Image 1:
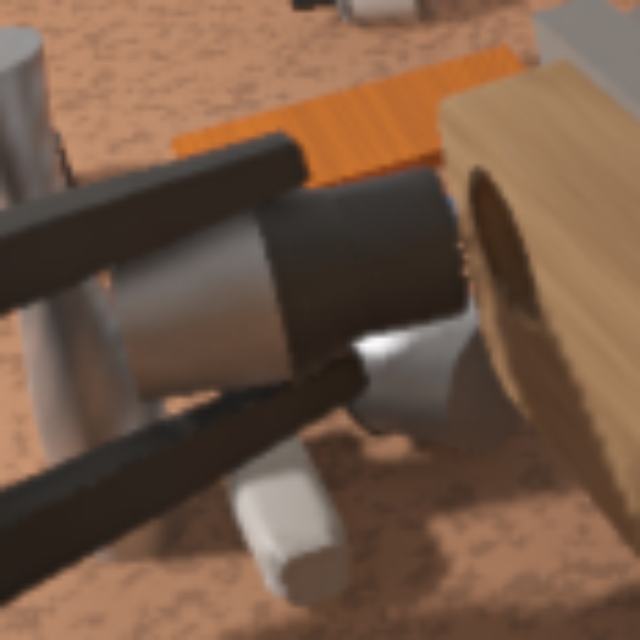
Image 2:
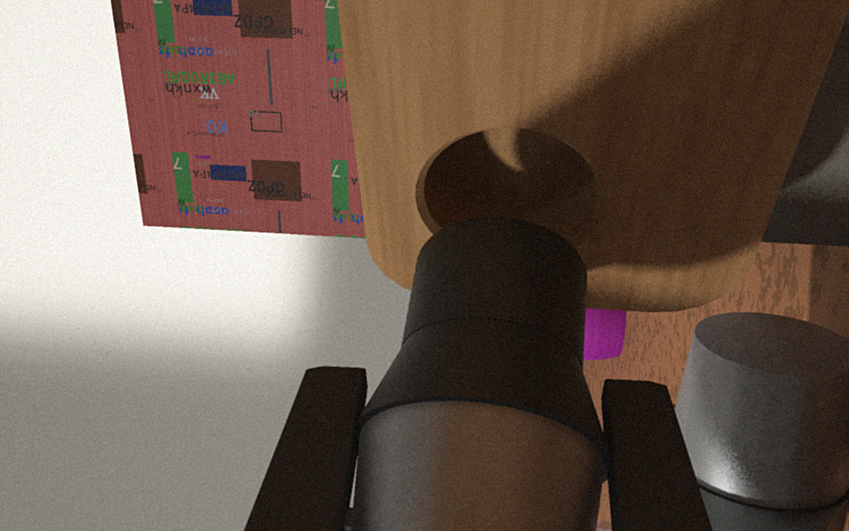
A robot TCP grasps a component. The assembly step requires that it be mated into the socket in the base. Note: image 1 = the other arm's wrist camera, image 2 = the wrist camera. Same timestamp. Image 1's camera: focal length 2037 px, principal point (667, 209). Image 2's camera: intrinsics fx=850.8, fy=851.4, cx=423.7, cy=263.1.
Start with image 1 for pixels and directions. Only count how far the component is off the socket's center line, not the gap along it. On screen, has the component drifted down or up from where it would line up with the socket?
Up
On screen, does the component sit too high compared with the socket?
Yes
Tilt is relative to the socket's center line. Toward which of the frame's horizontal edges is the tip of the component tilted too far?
Toward the bottom edge
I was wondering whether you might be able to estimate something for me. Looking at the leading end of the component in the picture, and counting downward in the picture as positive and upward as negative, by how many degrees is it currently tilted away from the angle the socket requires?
+6°
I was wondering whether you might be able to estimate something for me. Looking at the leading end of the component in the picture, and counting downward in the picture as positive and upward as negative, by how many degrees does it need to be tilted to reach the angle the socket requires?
-6°
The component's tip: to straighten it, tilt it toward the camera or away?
Away, by 5°.
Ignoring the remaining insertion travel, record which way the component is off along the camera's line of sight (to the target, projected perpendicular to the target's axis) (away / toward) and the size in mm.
Away, 5 mm
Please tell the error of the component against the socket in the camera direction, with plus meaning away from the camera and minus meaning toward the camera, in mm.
+5 mm
